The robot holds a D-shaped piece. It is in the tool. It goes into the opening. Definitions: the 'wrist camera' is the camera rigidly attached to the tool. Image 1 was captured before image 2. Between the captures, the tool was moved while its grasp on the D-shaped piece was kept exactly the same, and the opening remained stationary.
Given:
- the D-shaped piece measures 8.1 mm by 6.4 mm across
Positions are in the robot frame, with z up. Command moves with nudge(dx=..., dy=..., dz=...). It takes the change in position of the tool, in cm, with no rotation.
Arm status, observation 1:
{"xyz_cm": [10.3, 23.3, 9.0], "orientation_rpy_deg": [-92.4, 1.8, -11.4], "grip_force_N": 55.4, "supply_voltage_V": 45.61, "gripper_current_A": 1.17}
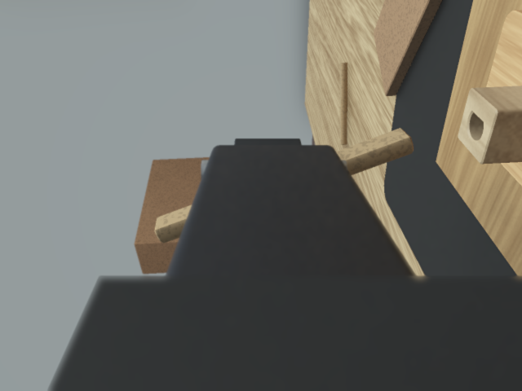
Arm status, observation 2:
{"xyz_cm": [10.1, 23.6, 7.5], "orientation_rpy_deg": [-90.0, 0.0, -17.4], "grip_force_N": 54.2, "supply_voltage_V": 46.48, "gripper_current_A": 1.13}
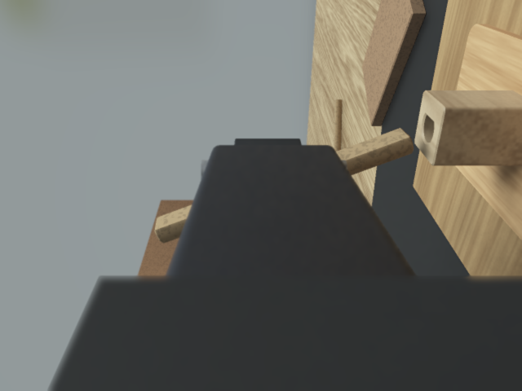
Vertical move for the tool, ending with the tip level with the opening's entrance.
nudge(dx=0.0, dy=0.0, dz=-0.5)
